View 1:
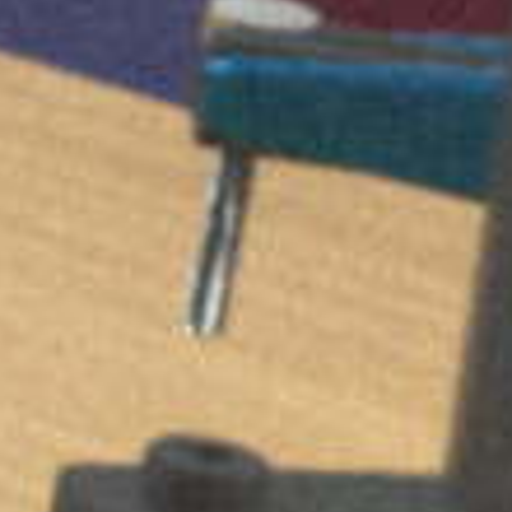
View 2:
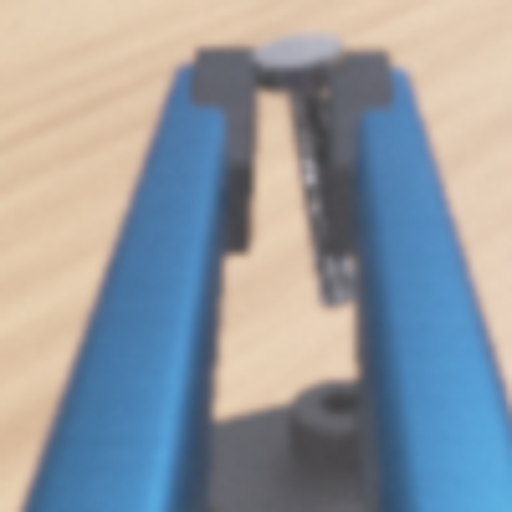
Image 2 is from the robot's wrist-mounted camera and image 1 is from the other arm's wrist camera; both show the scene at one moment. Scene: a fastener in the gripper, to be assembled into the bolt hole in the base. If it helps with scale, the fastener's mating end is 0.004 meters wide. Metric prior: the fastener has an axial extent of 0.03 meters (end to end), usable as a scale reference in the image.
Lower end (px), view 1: (203, 330)
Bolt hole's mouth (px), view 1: (208, 453)
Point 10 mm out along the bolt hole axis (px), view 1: (229, 347)
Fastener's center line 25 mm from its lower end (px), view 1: (255, 63)
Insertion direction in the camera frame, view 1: [-0.14, 0.95, 0.30]
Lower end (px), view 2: (336, 301)
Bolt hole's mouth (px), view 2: (341, 403)
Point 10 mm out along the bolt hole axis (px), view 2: (339, 323)
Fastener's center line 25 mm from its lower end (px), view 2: (304, 90)
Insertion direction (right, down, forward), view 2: [0.03, 0.92, 0.39]
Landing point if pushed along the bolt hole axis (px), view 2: (338, 391)
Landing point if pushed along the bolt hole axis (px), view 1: (180, 449)

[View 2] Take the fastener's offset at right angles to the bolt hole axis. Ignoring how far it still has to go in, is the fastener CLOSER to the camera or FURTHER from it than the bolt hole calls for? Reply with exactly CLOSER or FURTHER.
FURTHER

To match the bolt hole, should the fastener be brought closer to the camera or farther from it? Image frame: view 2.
Closer
